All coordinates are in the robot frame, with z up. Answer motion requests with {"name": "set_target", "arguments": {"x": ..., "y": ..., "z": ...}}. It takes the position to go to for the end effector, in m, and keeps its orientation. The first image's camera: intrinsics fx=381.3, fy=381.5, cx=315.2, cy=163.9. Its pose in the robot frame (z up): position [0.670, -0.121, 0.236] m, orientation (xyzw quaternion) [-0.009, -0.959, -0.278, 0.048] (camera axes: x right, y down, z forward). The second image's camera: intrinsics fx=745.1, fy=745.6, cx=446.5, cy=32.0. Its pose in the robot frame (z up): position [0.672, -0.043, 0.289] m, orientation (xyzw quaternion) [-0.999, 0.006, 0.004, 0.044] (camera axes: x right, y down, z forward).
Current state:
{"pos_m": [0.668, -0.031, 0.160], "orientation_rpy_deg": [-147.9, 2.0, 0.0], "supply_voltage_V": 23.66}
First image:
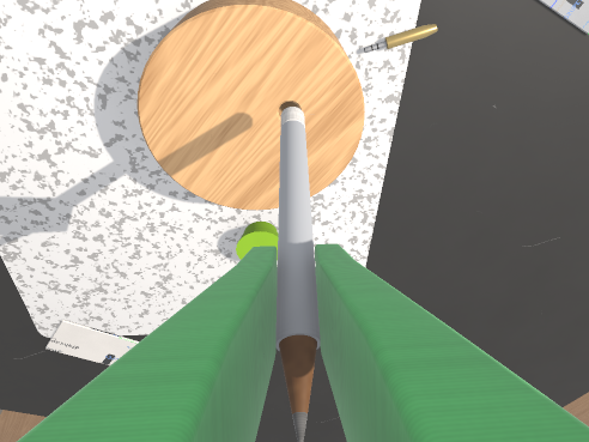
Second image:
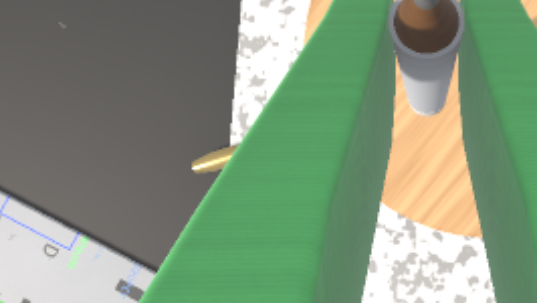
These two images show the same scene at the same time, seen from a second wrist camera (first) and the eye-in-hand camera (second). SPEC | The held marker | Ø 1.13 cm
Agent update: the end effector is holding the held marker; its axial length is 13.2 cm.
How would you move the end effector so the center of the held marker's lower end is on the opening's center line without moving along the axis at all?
{"name": "set_target", "arguments": {"x": 0.669, "y": -0.021, "z": 0.160}}
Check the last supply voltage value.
23.66 V
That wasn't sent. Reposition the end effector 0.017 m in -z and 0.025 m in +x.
{"name": "set_target", "arguments": {"x": 0.693, "y": -0.031, "z": 0.143}}
